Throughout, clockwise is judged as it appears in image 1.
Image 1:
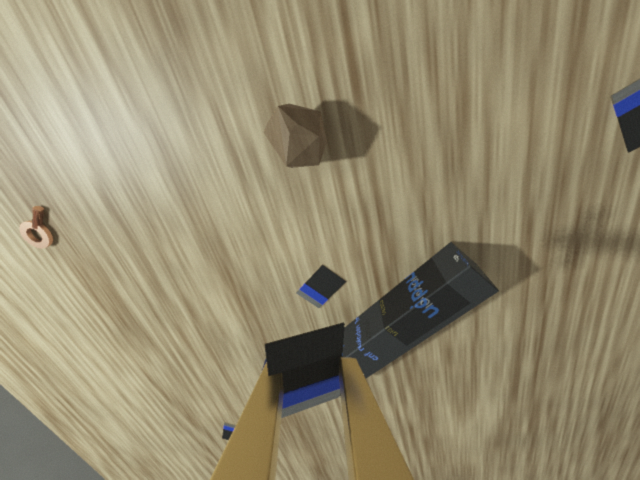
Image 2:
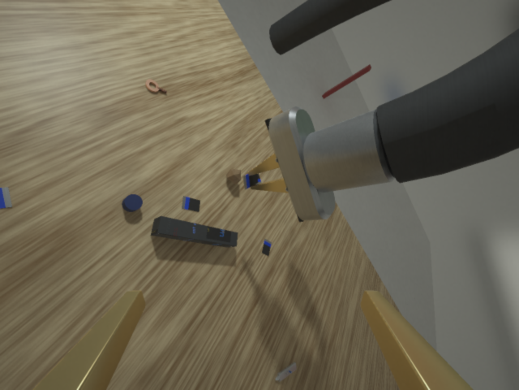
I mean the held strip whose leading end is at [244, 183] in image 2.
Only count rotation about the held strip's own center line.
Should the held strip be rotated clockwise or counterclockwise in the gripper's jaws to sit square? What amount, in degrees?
clockwise, 19°
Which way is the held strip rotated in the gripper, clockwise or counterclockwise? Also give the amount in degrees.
counterclockwise, 19°
